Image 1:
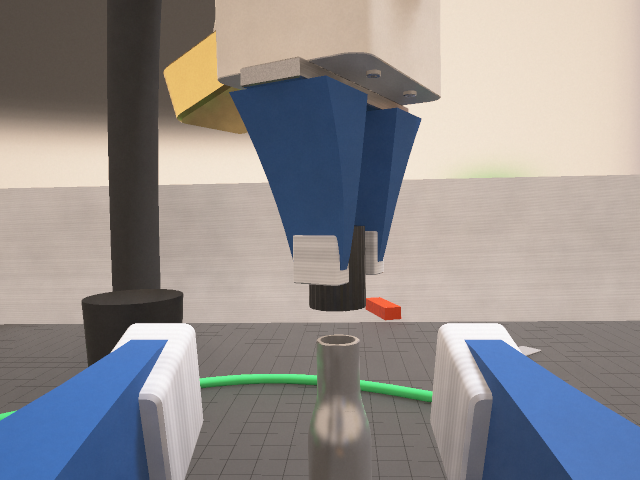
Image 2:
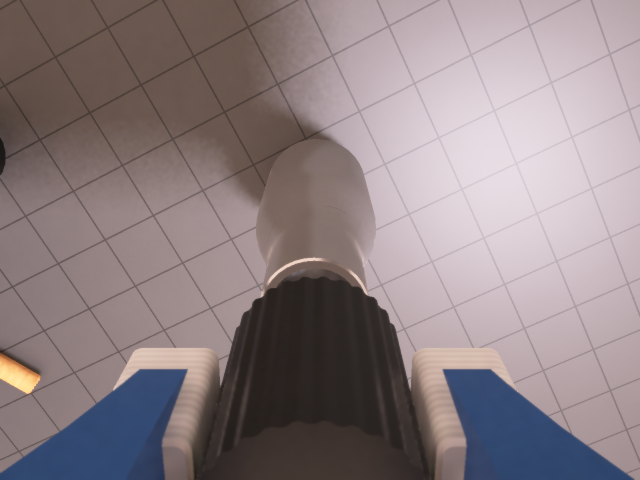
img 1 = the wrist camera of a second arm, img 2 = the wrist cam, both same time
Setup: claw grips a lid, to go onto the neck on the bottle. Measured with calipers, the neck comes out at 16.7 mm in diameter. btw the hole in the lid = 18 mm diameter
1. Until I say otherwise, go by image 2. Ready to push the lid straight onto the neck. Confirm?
Yes. It's lined up and straight, so guide it straight on.
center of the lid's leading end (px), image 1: [337, 306]
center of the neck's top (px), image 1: [337, 339]
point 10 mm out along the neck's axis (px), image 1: [337, 314]
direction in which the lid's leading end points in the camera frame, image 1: [0.02, 1.00, 0.06]
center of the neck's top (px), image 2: [314, 310]
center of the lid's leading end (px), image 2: [315, 353]
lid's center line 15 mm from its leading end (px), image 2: [315, 420]
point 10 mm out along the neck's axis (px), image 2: [313, 342]
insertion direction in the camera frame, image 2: [0.00, -0.33, 0.94]
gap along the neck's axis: 13.1 mm
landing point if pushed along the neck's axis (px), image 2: [316, 310]
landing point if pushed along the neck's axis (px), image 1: [338, 339]
